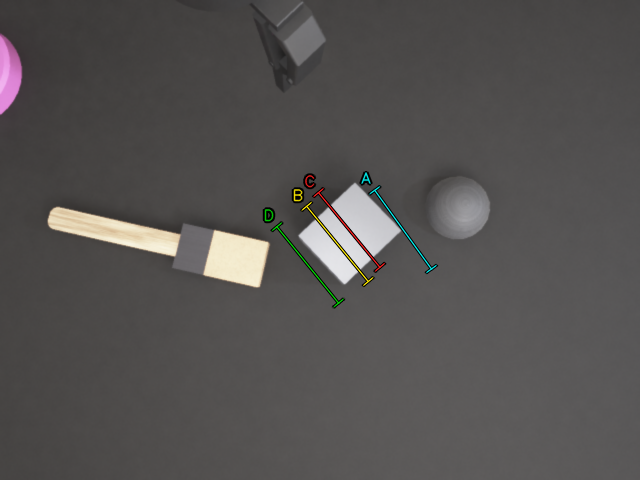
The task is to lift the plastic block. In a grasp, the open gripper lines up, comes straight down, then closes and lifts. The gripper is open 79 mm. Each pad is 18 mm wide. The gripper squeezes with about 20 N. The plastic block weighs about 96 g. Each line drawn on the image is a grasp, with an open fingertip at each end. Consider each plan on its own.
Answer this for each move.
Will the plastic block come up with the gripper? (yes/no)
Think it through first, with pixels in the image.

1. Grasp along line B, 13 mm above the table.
Open fingertips: (306, 206) and (368, 281)
Way in: clear.
The fingers overlap it by 21 mm from their tips.
Width at the pads: 52 mm
Once gripped, the pads press on it head-on.
Weight: about 96 g
Center of mass: (348, 235), 11 mm horizontally from the middle of where it's gripped
The pads can hold that.
Answer: yes

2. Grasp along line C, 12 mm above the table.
Open fingertips: (318, 192) and (379, 267)
Way in: clear.
The fingers overlap it by 22 mm from their tips.
Width at the pads: 52 mm
Once gripped, the pads press on it head-on.
Weight: about 96 g
Center of mass: (348, 235), 4 mm horizontally from the middle of where it's gripped
The pads can hold that.
Answer: yes
